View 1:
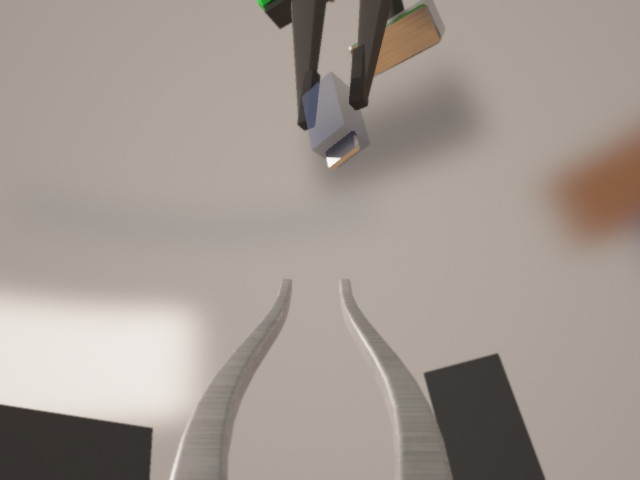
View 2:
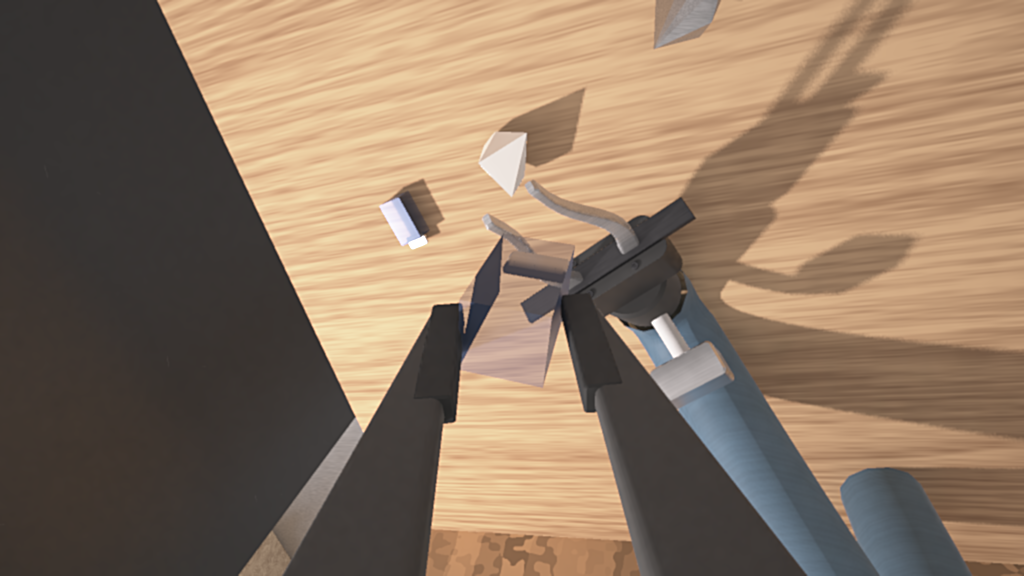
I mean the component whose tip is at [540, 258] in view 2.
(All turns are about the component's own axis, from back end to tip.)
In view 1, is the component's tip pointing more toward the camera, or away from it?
toward
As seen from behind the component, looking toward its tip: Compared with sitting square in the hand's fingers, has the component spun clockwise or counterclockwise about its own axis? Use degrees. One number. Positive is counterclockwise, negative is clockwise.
-8
